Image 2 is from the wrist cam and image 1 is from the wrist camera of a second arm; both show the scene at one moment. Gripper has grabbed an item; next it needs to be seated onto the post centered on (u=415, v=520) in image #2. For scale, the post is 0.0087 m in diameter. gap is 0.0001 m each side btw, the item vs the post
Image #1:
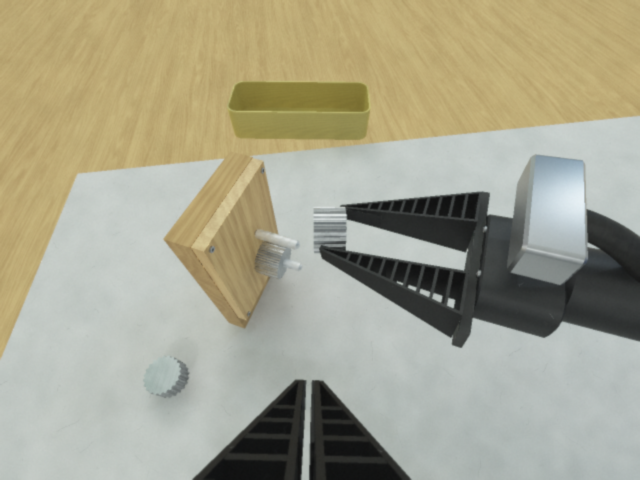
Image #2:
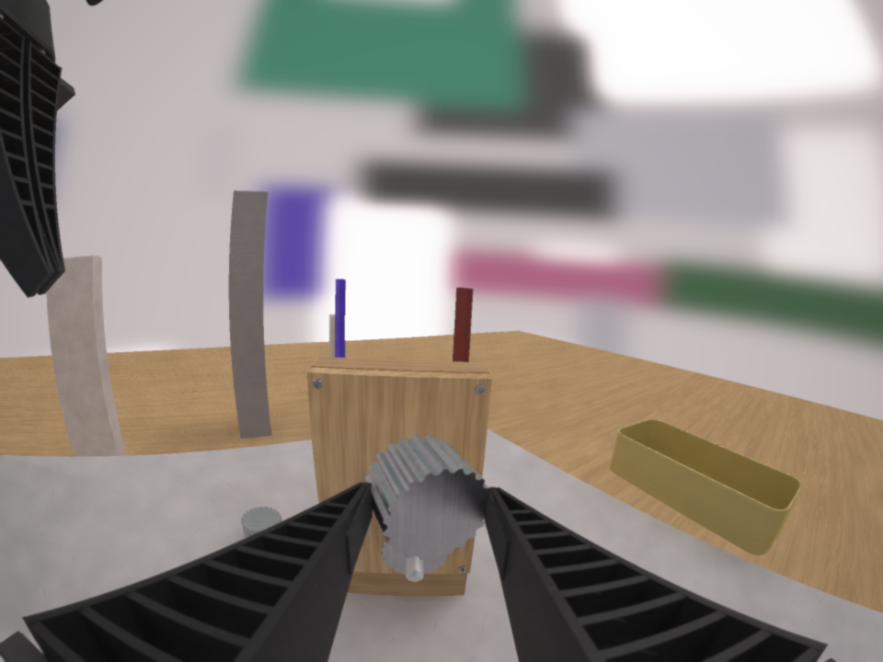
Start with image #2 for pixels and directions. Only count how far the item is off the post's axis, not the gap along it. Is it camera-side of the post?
Yes.
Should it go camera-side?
No.
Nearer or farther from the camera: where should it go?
farther
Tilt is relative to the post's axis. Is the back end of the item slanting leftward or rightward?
It slants rightward.
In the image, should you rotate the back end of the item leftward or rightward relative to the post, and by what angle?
Leftward, 19°
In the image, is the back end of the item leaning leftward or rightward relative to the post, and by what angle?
Rightward, 19°
